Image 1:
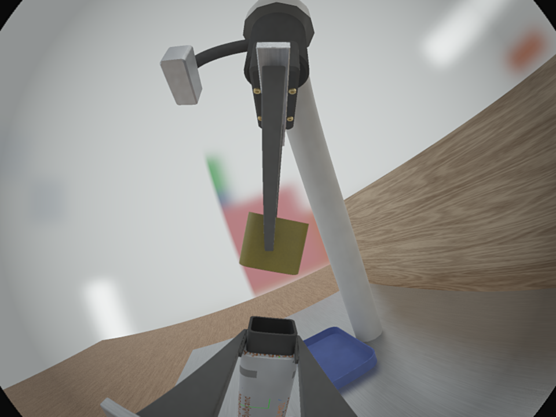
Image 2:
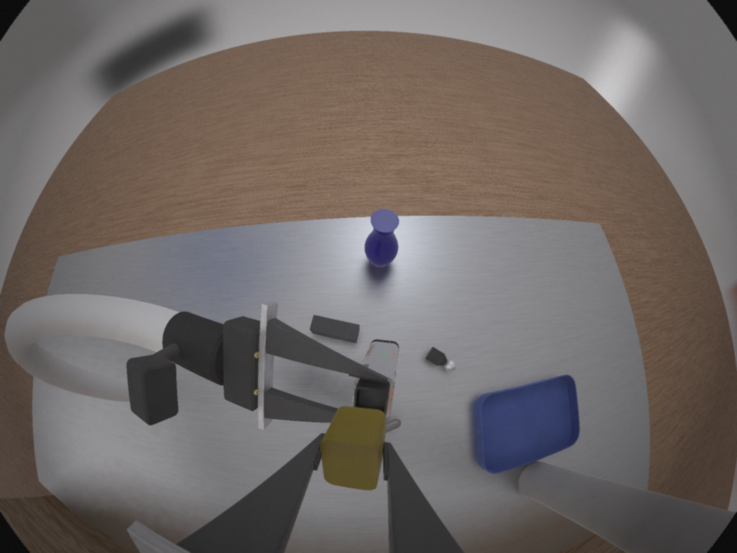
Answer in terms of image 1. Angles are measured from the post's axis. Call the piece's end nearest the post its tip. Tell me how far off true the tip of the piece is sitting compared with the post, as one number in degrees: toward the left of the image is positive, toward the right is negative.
5°
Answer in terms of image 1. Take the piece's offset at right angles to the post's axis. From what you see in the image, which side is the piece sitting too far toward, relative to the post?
The left
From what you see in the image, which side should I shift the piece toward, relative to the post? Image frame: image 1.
The right
